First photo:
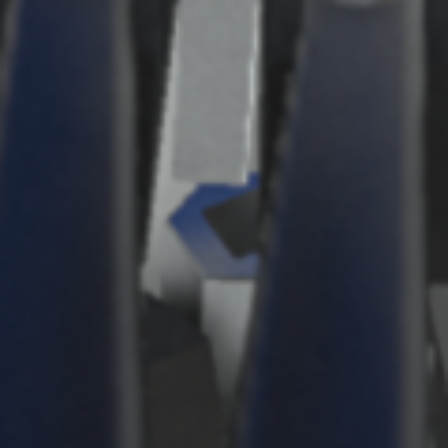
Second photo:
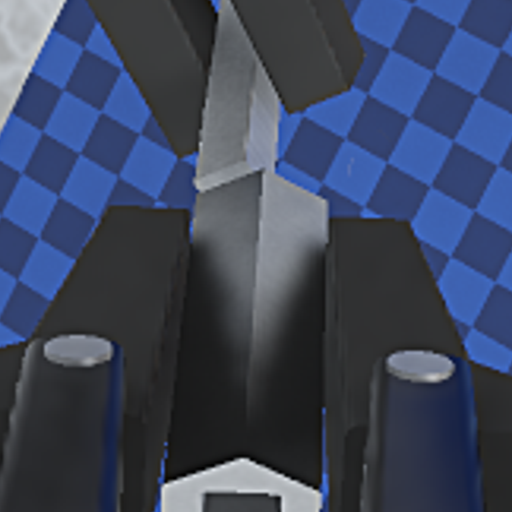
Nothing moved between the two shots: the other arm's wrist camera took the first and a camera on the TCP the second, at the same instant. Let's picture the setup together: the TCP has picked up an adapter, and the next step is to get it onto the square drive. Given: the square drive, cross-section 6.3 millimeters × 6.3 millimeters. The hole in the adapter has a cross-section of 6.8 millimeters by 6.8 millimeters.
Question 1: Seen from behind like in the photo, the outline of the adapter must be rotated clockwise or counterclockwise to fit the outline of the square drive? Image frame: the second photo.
counterclockwise
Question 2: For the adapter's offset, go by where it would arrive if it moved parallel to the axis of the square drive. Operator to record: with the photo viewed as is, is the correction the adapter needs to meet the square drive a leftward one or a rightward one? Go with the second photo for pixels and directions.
Leftward
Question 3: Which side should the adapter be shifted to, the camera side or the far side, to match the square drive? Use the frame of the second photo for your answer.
The far side, 2.1 mm.
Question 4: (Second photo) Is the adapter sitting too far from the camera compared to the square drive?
No
